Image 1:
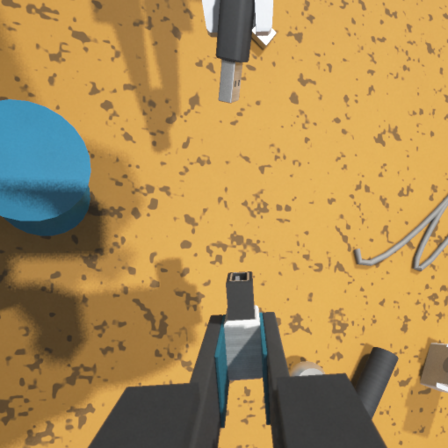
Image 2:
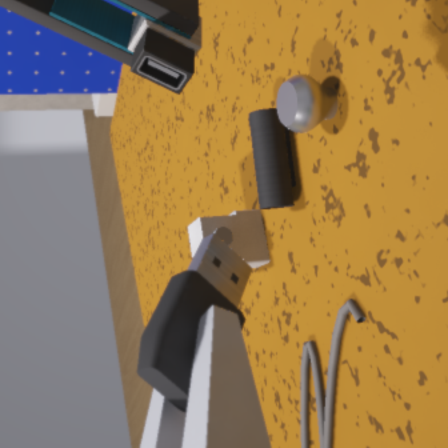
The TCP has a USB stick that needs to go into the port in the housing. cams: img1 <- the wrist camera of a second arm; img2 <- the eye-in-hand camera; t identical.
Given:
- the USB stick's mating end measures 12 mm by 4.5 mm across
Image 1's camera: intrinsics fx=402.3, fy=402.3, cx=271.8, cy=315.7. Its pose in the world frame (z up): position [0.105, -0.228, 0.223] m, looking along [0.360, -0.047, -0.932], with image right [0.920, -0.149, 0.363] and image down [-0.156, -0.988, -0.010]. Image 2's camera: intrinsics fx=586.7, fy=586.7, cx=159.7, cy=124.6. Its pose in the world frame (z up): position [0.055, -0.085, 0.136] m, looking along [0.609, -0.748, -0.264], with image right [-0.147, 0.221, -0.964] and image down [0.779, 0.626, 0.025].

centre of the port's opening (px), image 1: [239, 276]
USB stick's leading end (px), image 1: [228, 100]
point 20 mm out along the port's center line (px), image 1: [235, 216]
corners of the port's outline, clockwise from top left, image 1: [232, 273], [247, 272], [247, 280], [231, 281]
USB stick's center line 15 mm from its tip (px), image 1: [233, 49]
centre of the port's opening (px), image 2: [161, 73]
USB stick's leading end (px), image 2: [227, 253]
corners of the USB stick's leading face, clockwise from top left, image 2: [201, 238], [214, 232], [253, 268], [239, 273]
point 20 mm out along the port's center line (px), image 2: [157, 114]
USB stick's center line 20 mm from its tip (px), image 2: [194, 329]
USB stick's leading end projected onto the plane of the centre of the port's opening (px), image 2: [221, 100]
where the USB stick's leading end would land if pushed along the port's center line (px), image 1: [239, 265]

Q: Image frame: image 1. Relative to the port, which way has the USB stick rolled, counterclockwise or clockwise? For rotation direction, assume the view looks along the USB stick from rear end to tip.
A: clockwise

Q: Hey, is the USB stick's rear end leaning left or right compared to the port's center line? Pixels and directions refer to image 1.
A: right

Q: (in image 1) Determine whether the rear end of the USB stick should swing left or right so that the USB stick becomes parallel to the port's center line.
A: left

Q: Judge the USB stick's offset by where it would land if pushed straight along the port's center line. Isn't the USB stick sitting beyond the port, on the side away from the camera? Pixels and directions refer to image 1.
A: Yes

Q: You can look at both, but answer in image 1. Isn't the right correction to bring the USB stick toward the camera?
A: Yes

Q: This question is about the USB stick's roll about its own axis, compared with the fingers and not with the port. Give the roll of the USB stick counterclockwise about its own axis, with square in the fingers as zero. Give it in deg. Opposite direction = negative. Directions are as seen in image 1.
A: -12.5

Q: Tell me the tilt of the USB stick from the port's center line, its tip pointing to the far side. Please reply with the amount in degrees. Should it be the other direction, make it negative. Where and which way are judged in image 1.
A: +17.3

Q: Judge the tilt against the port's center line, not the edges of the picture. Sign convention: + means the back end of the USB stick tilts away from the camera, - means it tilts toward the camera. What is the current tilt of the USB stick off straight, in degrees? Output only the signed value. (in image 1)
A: -17.3

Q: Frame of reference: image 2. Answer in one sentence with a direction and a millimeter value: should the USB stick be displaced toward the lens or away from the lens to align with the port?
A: It should be displaced 9.1 mm toward the lens.
